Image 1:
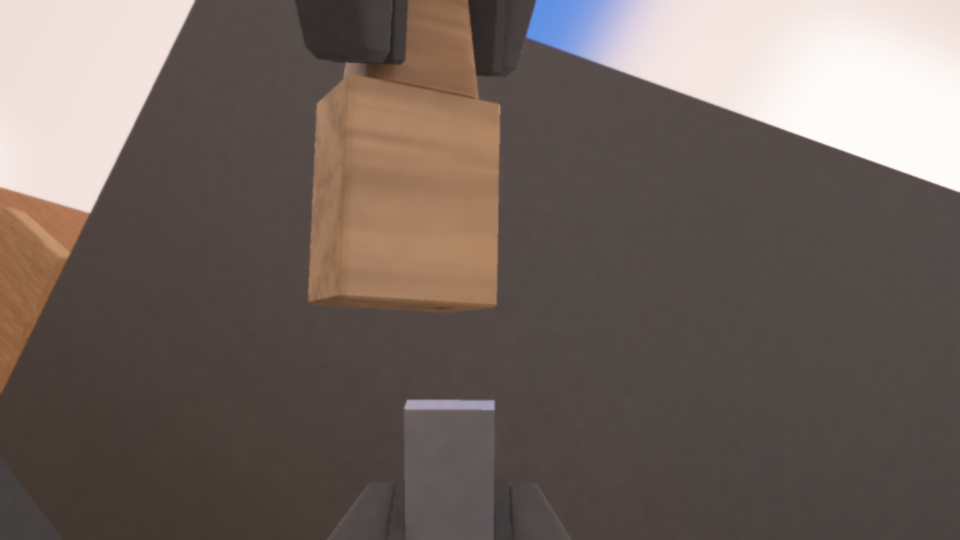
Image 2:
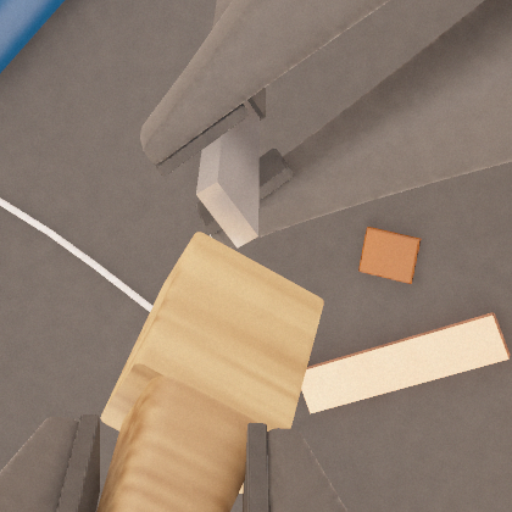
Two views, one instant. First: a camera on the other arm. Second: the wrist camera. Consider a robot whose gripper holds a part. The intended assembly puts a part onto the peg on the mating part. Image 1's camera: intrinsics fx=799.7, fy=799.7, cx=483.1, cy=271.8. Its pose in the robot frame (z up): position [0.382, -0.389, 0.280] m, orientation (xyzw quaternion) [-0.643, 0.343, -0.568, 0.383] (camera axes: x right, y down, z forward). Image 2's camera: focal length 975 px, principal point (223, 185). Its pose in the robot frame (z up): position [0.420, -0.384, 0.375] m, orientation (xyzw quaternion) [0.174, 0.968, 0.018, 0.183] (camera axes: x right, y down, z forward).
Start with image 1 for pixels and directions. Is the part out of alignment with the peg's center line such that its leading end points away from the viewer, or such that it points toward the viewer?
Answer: toward

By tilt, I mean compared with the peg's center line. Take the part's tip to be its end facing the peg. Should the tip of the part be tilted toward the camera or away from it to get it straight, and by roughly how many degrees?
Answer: Away from the camera, 15°

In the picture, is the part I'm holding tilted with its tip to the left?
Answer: Yes

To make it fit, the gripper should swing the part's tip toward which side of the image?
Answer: Right

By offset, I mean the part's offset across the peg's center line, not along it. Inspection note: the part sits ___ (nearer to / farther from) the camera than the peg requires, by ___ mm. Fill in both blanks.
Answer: Farther from, 1.3 mm

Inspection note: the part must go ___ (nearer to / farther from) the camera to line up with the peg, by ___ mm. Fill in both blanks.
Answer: Nearer to, 1.3 mm

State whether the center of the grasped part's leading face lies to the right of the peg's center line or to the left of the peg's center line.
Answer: left

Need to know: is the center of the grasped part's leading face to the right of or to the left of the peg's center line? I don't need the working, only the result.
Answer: left

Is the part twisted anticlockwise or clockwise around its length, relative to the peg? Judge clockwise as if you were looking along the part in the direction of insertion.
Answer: anticlockwise
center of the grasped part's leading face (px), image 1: (401, 306)
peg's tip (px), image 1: (450, 404)
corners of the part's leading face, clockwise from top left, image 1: (306, 305), (340, 298), (499, 307), (451, 312)
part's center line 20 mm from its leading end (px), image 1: (407, 120)
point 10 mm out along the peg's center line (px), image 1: (449, 311)
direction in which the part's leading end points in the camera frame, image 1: [-0.02, 0.99, -0.12]
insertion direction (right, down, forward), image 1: [0.00, 0.99, 0.14]
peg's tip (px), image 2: (227, 215)
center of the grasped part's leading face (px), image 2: (242, 292)
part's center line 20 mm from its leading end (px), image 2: (195, 418)
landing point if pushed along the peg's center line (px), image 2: (243, 247)
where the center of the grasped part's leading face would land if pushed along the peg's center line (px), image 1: (403, 402)
